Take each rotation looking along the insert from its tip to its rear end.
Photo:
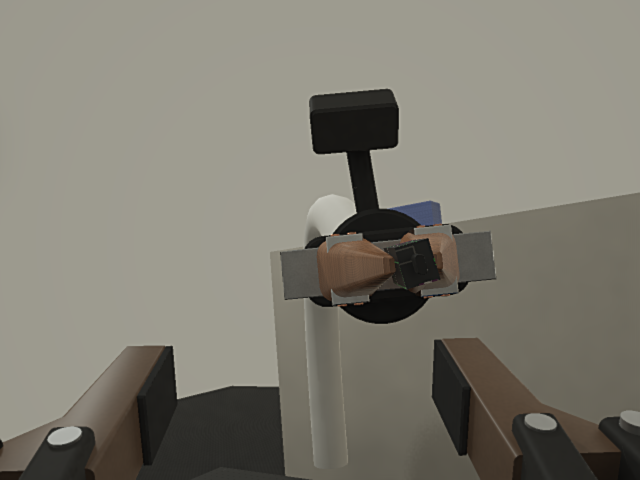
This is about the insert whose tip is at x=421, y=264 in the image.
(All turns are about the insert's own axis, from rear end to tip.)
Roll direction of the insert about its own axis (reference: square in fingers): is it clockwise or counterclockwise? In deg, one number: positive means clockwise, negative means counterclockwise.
-11
